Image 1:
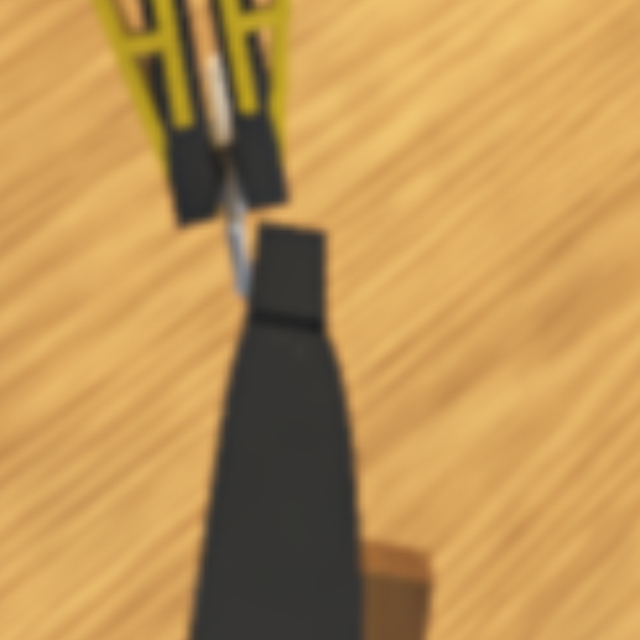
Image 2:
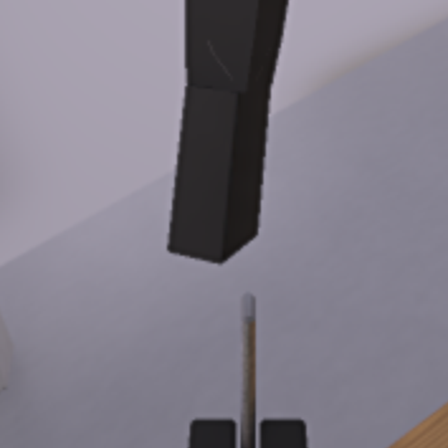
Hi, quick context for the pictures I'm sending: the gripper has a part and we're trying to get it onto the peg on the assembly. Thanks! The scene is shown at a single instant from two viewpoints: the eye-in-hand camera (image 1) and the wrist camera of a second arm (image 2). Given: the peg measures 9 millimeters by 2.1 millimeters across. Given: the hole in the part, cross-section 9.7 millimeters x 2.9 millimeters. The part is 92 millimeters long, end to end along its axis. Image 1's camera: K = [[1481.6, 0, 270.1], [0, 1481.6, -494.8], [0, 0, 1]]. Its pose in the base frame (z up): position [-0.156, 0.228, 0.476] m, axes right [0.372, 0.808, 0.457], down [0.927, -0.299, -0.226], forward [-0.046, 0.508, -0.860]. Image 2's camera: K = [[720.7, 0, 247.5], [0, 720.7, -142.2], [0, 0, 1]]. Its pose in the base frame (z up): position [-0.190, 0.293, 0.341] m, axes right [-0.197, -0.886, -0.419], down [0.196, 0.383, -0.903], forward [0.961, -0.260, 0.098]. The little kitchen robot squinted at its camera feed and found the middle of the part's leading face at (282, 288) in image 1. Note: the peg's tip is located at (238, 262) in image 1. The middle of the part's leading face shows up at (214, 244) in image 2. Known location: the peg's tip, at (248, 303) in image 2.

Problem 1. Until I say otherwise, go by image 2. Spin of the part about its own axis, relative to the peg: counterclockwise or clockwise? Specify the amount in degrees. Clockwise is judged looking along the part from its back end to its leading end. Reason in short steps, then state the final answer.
Across its leading end, its midline runs from (187, 238) to (242, 250)
Matched to the peg, that would run from (185, 240) to (243, 247)
So it's rolled about 19° clockwise
So: 19 degrees clockwise

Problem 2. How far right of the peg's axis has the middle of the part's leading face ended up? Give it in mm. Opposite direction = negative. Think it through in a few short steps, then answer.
Leading end at (214, 244), peg at (248, 303)
Gap along the axis ≈ 7.6 mm
Pushed straight on, it lands at (214, 300)
Its miss has a component of 33.8 px left
Scale that way ≈ 6.97 px/mm
Offset = 33.8 / 6.97 = 4.8 mm
So: -4.8

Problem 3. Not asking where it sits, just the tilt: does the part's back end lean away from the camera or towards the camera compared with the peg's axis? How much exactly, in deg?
2 degrees away
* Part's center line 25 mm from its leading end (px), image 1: (278, 402)
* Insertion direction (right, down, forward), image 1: [-0.06, 0.10, 0.99]
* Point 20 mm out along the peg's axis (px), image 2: (248, 156)
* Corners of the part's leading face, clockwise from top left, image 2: (165, 252), (207, 225), (259, 236), (222, 266)
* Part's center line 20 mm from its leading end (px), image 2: (228, 101)
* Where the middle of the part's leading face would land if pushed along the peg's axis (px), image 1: (278, 263)
